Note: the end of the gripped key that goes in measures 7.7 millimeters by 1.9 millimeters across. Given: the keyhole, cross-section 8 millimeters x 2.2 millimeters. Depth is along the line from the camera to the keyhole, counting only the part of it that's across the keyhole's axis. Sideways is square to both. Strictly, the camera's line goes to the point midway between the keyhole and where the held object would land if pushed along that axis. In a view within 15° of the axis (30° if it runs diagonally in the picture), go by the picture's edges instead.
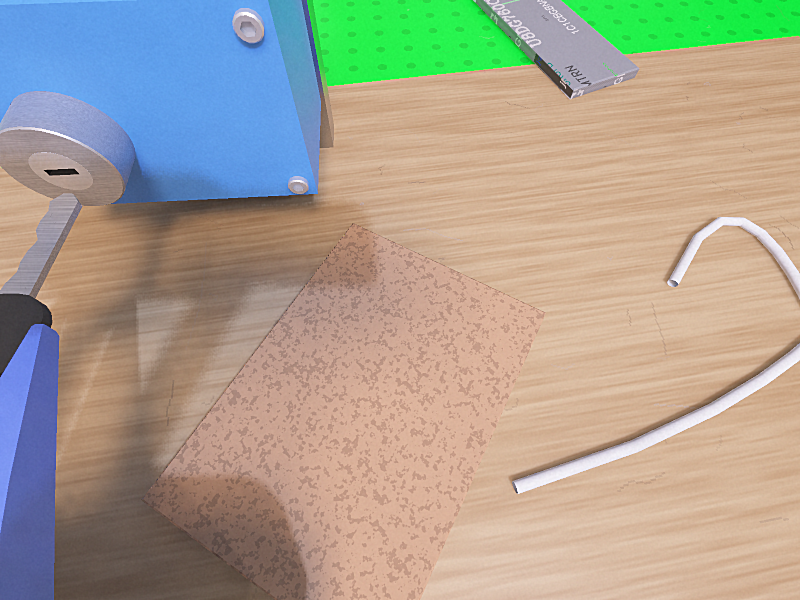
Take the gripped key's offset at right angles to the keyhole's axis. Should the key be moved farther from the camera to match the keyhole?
No
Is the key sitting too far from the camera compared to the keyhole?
Yes
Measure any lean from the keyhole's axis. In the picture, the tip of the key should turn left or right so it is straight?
left
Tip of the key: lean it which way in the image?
Left
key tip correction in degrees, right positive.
-4
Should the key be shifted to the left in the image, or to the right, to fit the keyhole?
It should be shifted to the left.
